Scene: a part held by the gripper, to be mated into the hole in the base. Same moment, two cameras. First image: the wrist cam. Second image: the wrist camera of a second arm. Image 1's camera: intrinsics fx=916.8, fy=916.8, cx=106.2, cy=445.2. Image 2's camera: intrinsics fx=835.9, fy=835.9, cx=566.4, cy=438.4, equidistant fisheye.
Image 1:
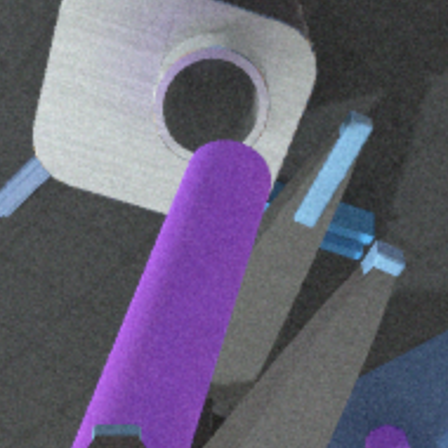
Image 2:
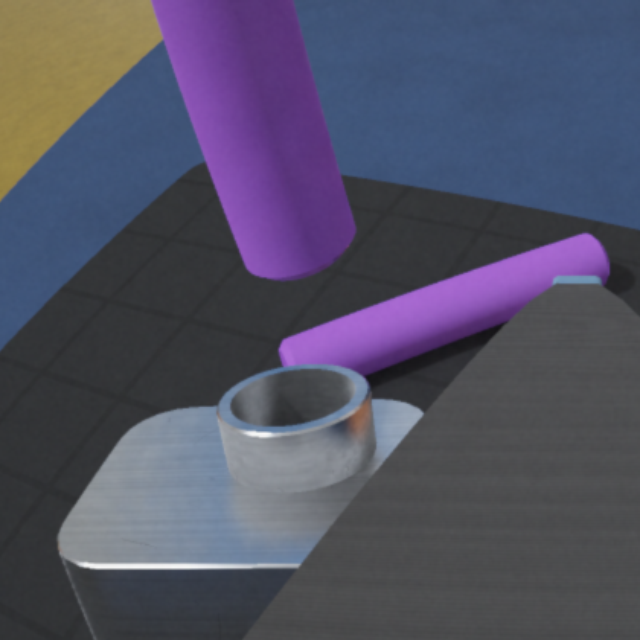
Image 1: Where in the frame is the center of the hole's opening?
(210, 108)
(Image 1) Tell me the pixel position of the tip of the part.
(230, 172)
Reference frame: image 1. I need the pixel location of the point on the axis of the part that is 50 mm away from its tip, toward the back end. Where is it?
(171, 337)
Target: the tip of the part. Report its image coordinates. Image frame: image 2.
(303, 253)
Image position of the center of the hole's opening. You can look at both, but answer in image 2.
(292, 395)
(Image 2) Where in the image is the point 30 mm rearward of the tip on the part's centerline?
(245, 77)
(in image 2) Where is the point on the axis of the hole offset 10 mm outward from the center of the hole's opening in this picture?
(284, 341)
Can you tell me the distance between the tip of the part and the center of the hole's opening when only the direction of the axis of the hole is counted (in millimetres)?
26 mm
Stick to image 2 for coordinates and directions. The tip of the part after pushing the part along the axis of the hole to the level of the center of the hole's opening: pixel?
(322, 403)
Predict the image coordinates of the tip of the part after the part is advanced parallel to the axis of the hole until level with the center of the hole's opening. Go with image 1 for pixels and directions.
(229, 129)
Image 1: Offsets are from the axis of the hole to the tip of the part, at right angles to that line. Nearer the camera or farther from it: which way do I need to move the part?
Nearer the camera.
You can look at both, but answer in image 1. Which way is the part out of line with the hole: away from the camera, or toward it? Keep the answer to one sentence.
It is out of line away from the camera.
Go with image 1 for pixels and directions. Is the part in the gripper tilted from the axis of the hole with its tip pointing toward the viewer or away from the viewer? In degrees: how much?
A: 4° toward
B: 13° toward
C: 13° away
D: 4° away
B
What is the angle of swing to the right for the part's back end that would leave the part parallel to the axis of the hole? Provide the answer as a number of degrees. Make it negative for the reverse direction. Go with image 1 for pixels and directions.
13
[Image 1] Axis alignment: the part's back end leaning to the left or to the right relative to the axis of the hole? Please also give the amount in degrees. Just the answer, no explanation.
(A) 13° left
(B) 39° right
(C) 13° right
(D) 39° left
A
